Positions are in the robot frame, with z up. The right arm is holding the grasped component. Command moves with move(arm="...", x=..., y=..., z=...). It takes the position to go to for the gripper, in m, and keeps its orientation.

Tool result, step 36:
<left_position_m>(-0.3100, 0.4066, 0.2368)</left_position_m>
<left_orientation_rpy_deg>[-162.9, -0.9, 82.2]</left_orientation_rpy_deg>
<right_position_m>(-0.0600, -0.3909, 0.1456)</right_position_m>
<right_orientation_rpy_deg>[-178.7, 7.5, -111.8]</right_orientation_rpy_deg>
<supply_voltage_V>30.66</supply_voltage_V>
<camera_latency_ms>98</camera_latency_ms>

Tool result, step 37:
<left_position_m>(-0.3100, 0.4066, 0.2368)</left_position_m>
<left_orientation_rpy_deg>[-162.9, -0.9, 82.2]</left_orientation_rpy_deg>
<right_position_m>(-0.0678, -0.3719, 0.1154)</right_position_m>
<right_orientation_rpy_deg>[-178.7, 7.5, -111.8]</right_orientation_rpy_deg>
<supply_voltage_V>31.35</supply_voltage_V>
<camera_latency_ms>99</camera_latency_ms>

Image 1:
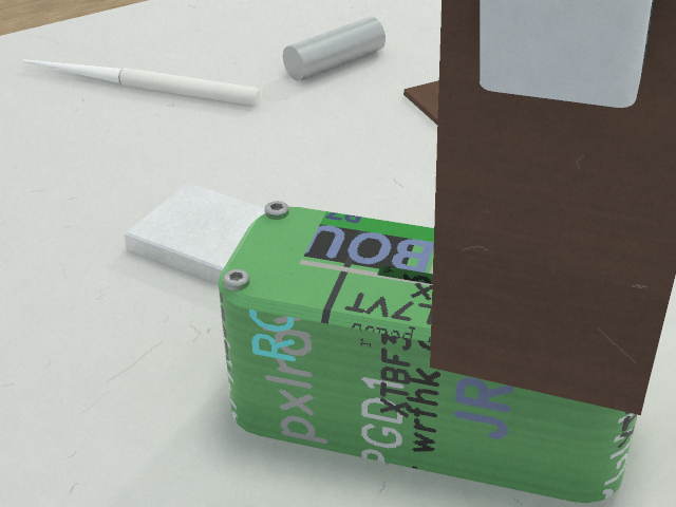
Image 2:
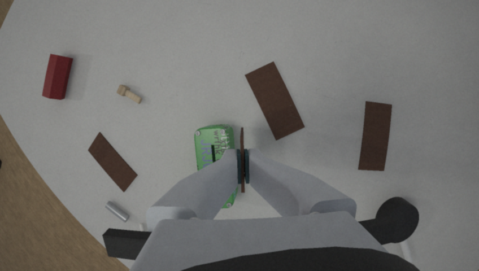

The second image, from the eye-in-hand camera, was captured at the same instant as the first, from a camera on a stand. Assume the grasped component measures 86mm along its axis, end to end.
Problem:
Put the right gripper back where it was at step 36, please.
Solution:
move(arm="right", x=-0.0600, y=-0.3909, z=0.1456)
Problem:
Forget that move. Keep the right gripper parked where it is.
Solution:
move(arm="right", x=-0.0678, y=-0.3719, z=0.1154)
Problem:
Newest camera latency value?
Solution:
99 ms
